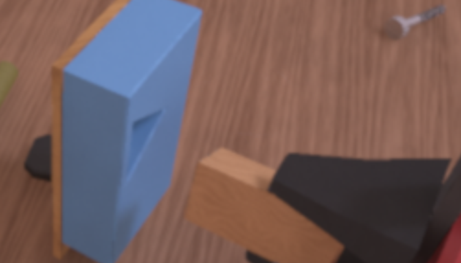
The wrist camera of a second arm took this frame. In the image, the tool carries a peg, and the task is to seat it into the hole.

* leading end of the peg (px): [199, 175]
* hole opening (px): [142, 138]
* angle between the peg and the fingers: 1°
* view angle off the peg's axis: 80°
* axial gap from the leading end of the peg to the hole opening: 25.3 mm
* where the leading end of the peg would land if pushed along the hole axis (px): [140, 148]

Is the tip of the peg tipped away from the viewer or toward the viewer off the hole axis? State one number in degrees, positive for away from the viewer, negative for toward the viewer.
-1

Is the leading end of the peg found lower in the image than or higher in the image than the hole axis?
lower

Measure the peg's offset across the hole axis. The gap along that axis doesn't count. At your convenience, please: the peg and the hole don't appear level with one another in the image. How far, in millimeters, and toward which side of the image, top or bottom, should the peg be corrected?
Toward the top, 3.7 mm

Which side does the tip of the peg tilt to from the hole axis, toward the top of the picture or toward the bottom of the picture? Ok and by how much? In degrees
0°

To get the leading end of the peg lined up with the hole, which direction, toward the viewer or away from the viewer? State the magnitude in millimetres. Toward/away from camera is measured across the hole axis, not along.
Can't tell exactly from this view: probably between 8.0 mm toward and 4.0 mm away. A closer look or another angle would help.
